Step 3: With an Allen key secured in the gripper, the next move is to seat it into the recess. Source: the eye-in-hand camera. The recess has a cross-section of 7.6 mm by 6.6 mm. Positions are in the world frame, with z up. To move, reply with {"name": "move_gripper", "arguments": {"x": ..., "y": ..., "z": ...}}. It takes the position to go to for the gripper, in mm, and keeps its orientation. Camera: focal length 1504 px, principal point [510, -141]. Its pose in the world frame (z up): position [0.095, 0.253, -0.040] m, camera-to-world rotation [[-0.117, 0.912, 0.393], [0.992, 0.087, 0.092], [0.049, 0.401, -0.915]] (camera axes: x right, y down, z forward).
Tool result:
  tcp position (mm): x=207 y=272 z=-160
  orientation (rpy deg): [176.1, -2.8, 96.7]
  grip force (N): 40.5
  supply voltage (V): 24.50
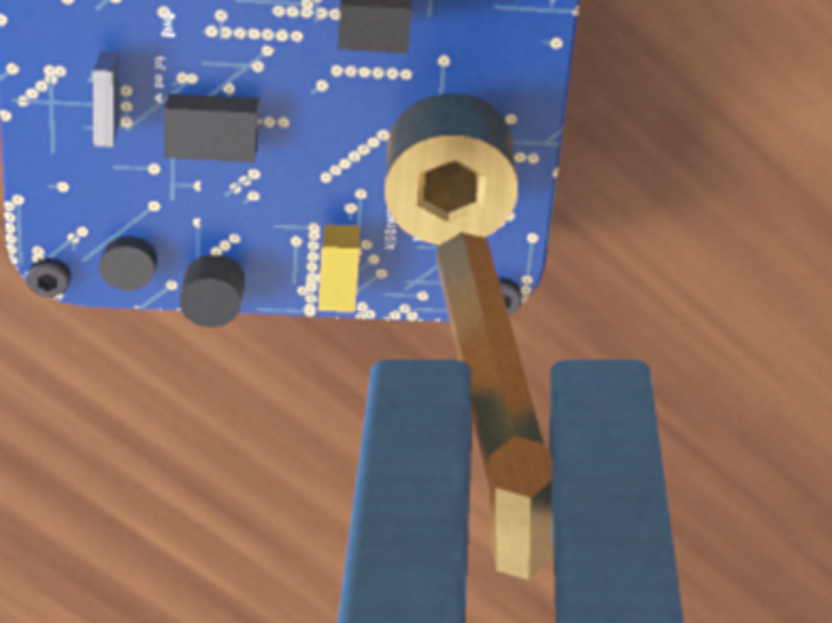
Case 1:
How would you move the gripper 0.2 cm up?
{"name": "move_gripper", "arguments": {"x": 207, "y": 272, "z": -158}}
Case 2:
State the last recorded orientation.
[176.1, -2.8, 96.7]
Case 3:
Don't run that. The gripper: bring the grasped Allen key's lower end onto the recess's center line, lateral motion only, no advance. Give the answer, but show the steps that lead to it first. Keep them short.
Now at x=207 y=272 z=-160
Move by x=-1 y=-1 z=0
x: 207 - 1 = 206
y: 272 - 1 = 271
z: -160 + 0 = -160
Final answer: {"name": "move_gripper", "arguments": {"x": 206, "y": 271, "z": -160}}
